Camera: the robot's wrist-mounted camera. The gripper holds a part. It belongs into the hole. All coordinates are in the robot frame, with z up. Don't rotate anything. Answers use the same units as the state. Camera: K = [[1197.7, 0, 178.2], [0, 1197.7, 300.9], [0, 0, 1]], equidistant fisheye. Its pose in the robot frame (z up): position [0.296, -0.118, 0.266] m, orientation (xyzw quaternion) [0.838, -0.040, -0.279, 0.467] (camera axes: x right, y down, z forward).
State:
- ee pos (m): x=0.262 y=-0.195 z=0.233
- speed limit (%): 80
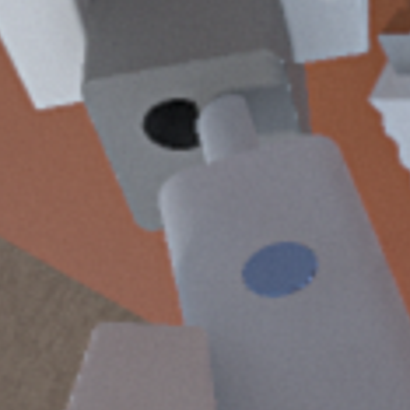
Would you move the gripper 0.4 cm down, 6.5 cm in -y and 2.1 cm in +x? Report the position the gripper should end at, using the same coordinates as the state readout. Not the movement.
x=0.283 y=-0.260 z=0.229
